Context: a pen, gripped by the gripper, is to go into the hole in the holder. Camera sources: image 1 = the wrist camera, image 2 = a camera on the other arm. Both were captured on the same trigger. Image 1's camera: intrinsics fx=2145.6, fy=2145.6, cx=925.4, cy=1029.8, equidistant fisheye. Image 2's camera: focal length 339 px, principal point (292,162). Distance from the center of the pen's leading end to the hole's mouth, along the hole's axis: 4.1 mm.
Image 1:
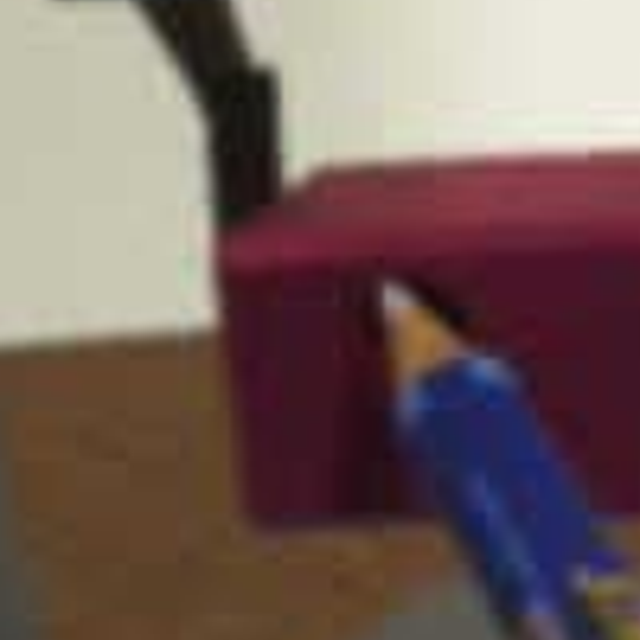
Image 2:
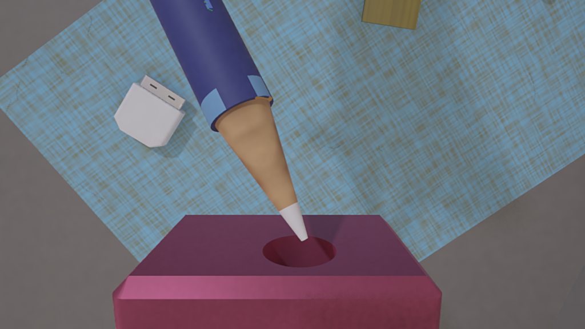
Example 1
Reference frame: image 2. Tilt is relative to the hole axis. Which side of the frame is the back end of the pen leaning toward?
Left
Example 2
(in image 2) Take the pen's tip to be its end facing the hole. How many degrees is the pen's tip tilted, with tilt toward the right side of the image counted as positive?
27°
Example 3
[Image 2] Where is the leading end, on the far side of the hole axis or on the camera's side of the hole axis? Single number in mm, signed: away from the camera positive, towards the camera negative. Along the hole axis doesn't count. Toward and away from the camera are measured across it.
-5.7
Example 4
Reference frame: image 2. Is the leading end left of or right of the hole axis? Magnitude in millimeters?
0.7 mm right
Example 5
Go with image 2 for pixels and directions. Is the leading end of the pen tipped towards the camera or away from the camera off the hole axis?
Towards
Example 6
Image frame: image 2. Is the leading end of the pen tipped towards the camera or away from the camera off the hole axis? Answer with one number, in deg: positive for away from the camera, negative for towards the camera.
-19
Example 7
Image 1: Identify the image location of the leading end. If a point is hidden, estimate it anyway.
(388,290)
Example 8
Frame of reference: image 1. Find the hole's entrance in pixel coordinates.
(411,341)
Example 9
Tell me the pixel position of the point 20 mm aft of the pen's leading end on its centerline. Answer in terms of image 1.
(458,415)
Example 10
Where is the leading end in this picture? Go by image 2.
(304,239)
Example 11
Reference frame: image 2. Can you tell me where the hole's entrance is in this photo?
(299,249)
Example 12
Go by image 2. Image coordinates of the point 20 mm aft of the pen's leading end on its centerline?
(239,109)
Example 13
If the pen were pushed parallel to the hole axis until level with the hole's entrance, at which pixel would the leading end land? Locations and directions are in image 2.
(304,268)
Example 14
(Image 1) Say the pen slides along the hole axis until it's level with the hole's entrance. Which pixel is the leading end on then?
(398,277)
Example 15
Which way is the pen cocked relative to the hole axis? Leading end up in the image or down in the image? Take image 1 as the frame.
Up
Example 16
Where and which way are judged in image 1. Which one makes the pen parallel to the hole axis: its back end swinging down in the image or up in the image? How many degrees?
18° up
